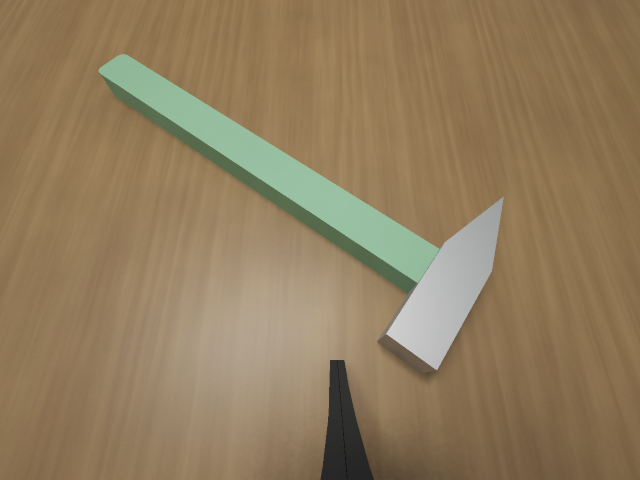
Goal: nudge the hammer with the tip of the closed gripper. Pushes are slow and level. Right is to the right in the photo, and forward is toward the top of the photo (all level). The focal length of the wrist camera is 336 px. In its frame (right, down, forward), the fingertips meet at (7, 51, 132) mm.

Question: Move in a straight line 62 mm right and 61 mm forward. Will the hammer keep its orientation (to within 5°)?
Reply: No
